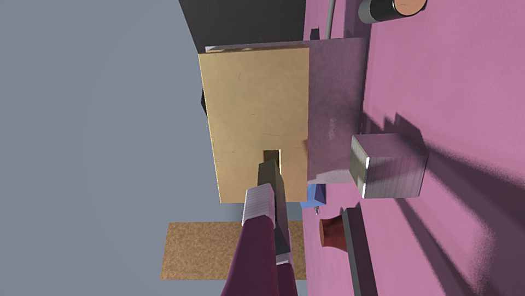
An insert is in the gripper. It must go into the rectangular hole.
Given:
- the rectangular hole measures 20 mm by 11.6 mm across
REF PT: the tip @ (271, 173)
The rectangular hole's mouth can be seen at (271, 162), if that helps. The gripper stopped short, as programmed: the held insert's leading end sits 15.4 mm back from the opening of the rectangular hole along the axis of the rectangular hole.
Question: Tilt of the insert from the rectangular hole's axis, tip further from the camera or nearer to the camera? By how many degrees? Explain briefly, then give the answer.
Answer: If it were straight, the insert would be seen about 30° from end-on
It's seen about 30° from end-on
Its rear end leans 30 - 30 = 0°
Answer: 0 degrees

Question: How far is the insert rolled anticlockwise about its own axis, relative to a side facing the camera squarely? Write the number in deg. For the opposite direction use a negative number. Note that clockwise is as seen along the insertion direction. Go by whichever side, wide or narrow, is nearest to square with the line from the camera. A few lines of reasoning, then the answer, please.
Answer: Across its tip, its midline runs from (263, 175) to (279, 170)
Square to the camera, that would run from (263, 173) to (279, 173)
So it's rolled about 19° anticlockwise
Answer: 19

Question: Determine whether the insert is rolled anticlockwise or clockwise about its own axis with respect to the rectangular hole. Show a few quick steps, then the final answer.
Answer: Across its tip, its midline runs from (263, 175) to (279, 170)
Matched to the rectangular hole, that would run from (263, 173) to (279, 173)
So it's rolled about 17° anticlockwise
Answer: Anticlockwise
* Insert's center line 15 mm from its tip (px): (271, 185)
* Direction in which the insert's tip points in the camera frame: [0.02, -0.42, 0.91]
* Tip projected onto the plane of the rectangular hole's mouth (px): (271, 162)
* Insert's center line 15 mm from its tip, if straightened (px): (271, 185)
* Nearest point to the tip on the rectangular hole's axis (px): (271, 173)
